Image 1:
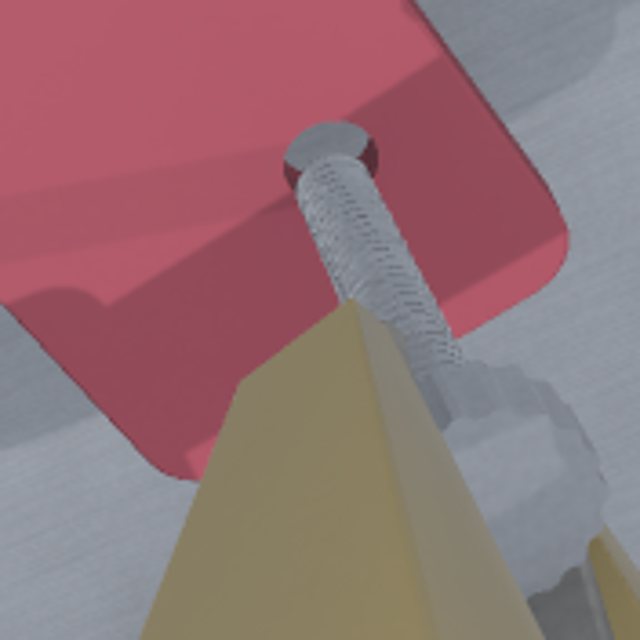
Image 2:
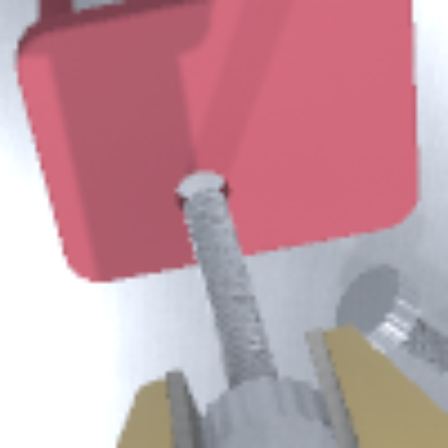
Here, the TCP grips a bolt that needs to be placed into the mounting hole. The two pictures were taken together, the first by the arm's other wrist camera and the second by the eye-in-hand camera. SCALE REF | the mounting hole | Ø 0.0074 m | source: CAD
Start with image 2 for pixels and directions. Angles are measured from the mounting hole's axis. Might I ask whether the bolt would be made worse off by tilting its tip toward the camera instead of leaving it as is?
Yes
